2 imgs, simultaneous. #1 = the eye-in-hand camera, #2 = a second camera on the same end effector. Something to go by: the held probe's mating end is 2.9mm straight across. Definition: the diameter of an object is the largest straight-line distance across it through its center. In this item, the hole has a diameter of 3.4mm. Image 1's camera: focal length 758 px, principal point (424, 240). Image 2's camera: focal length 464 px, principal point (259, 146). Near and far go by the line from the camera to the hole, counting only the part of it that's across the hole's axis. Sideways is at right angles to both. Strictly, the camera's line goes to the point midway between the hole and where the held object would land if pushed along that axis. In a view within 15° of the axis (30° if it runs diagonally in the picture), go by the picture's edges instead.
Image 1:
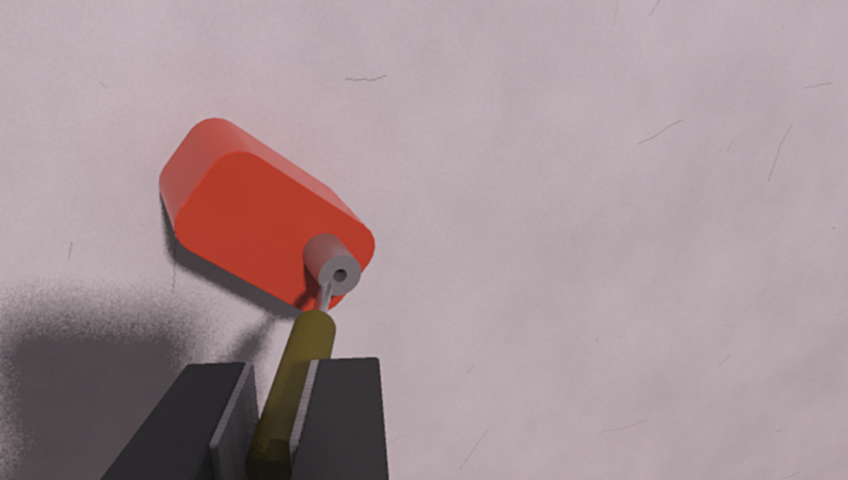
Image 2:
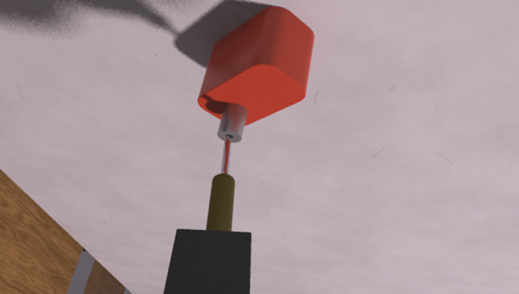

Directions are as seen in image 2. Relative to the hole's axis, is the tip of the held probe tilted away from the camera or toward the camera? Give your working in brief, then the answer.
If it were straight, the held probe would be seen about 61° from end-on
It's seen about 38° from end-on
Its rear end leans 61 - 38 = 23° toward the camera, so its tip points away from the camera
=> away

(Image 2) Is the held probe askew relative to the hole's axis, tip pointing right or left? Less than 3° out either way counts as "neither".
left

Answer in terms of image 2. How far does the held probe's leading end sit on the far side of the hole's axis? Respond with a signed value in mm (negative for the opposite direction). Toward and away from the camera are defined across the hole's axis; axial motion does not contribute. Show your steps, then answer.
Image 2: tip at (228, 136), hole at (229, 136)
Image 1: tip at (327, 282), hole at (340, 275)
Let g be the gap along the axis, d the offset away from image 2's camera, and s the offset to the right in image 2
s ≈ -0.5 mm
In image 2 it looks 0.1 mm out along the axis: 0.88 g + 0.48 d = 0.1
In image 1 it looks -3.1 mm across the axis (right is positive): 0.79 d + 0.62 s = -3.1
Solving: g = 2.0 mm, d = -3.5 mm
=> -3.5

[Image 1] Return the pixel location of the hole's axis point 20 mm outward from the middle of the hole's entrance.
(370, 316)

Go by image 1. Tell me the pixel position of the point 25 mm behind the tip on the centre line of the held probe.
(315, 325)

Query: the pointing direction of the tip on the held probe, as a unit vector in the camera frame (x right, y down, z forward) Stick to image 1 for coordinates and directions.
[-0.03, -0.29, 0.96]

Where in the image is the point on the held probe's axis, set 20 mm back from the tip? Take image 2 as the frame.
(224, 169)

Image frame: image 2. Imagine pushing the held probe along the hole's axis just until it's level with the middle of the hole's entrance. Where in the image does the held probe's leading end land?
(229, 132)

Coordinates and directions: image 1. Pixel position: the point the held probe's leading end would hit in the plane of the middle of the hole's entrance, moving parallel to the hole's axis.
(325, 278)

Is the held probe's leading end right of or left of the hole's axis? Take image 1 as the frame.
left

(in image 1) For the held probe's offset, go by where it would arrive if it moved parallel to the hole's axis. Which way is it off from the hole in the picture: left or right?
Left
